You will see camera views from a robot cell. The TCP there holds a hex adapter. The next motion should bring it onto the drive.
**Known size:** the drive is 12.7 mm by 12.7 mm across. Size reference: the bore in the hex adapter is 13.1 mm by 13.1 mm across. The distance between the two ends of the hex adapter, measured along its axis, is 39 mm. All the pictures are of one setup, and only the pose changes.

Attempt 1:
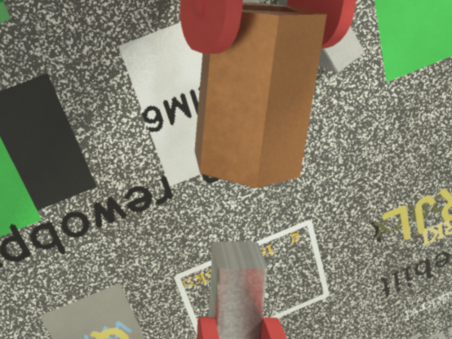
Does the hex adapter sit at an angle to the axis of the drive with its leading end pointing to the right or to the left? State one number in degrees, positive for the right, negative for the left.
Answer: -2
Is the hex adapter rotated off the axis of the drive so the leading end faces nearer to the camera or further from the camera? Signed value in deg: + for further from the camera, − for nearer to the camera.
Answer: 0
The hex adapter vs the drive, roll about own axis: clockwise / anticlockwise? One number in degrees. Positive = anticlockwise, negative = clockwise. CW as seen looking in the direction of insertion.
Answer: 1
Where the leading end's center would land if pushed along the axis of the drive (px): (238, 246)
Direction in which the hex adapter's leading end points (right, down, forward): [-0.05, 0.94, 0.35]

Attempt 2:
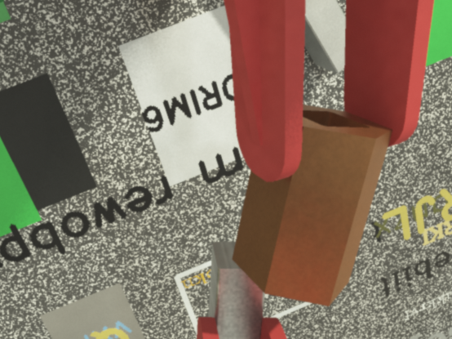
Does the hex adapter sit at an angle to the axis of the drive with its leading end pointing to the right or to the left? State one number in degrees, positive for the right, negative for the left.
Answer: -7
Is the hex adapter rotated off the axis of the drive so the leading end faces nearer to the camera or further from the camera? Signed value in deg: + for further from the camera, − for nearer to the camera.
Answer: -5
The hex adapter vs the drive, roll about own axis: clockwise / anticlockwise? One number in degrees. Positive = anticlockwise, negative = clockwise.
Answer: 21
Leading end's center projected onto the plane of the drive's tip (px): (288, 278)
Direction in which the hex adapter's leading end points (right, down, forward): [-0.14, 0.95, 0.28]

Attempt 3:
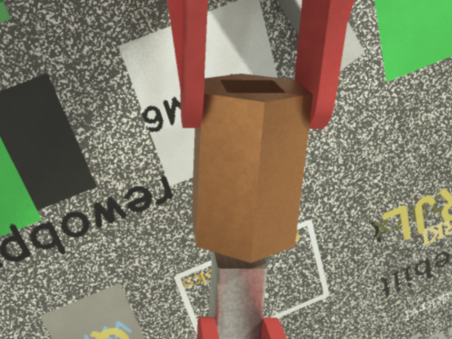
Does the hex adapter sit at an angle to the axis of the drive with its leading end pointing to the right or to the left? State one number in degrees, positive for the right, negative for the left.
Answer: 0
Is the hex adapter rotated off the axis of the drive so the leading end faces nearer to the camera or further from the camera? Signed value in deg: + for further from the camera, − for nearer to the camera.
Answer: 0
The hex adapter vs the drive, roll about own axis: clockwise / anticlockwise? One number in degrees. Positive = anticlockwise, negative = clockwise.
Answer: 0
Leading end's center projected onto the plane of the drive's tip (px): (238, 254)
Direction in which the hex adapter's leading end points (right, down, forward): [-0.01, 0.94, 0.33]
